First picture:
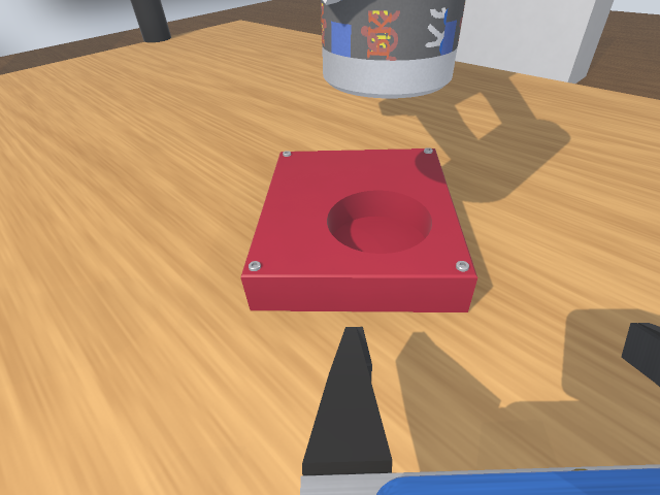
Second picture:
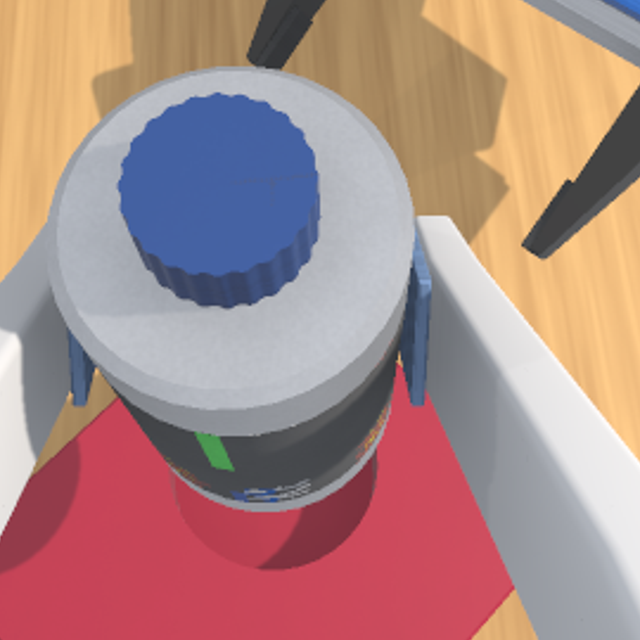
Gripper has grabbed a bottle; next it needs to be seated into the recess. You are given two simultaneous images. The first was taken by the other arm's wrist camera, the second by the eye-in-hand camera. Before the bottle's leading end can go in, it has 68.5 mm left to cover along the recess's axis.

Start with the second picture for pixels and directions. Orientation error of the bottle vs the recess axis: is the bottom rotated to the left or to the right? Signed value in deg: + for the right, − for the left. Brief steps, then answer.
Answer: Bottom at (267, 384)
50 mm back along its center line: (247, 302)
If it were straight, that would be at (260, 302)
The difference has a component of 13.7 px to the left
At about 6.32 px/mm, that's 13.7 / 6.32 = 2.2 mm
Its rear end leans asin(2.2 / 50) = 3° that way, so its bottom points to the right
Answer: 3
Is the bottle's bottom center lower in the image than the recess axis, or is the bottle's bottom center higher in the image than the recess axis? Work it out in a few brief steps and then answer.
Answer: Bottom at (267, 384), recess at (272, 458)
Gap along the axis ≈ 68.5 mm
Pushed straight in, it lands at (272, 455)
Its miss has a component of 3.7 px toward the top of the picture
Scale that way ≈ 4.04 px/mm
Offset = 3.7 / 4.04 = 0.9 mm
Answer: higher
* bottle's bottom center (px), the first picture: (386, 78)
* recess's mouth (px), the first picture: (378, 218)
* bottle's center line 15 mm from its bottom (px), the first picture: (389, 35)
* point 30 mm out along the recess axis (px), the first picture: (380, 166)
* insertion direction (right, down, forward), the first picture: [0.05, 0.75, 0.65]
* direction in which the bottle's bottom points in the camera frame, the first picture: [0.02, 0.77, 0.63]
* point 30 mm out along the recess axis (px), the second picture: (270, 432)
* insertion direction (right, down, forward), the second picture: [0.03, 0.45, 0.89]
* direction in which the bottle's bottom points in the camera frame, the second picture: [0.07, 0.45, 0.89]
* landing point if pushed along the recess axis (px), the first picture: (380, 219)
